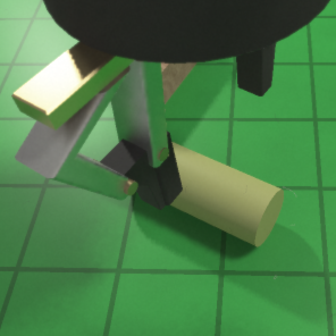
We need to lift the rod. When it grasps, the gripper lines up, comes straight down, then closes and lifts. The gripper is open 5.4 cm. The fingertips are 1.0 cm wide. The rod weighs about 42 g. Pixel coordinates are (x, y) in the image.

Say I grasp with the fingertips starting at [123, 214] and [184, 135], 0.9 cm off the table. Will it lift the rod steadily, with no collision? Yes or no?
Yes
